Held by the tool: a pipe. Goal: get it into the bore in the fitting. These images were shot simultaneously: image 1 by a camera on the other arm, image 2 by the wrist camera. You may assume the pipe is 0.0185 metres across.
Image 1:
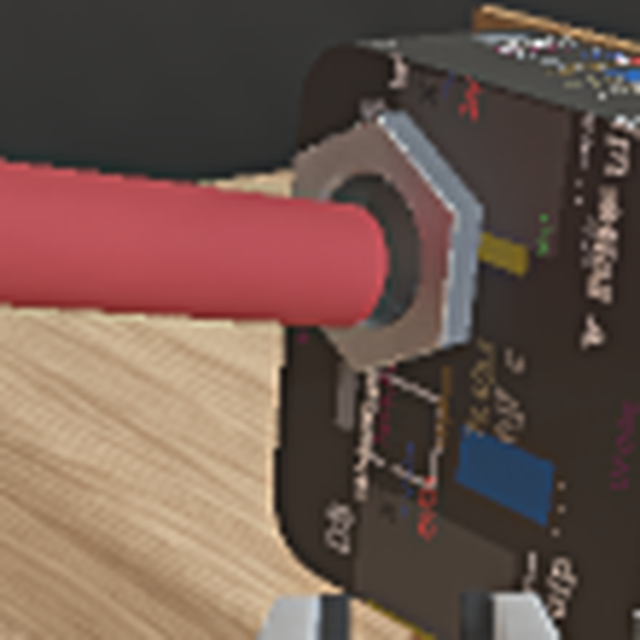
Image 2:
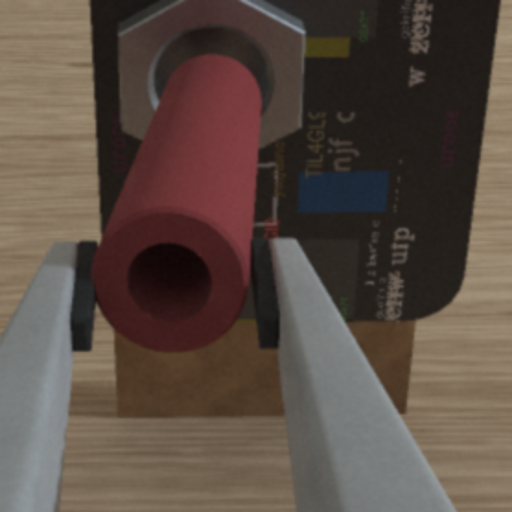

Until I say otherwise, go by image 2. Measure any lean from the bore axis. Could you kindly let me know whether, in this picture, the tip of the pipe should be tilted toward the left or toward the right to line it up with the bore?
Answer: The tip should be tilted toward the left.

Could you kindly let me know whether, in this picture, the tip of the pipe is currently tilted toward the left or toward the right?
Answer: The tip is tilted toward the right.

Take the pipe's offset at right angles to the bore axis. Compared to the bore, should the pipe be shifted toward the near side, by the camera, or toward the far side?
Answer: Toward the near side, 2 mm.

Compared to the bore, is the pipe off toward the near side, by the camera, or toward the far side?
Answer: Toward the far side, 2 mm.

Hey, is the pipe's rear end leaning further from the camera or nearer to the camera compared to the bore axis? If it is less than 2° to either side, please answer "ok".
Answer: nearer

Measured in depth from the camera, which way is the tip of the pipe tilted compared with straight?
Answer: Away from the camera
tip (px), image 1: (345, 266)
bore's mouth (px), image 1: (364, 248)
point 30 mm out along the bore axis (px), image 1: (207, 278)
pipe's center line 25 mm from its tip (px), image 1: (208, 253)
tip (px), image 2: (212, 102)
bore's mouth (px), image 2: (211, 83)
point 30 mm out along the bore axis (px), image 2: (218, 159)
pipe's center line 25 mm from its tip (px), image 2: (203, 139)
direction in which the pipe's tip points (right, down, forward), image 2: [0.09, -0.27, 0.96]
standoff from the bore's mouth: 4 mm
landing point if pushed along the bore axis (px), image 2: (211, 93)
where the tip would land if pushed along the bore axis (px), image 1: (363, 262)
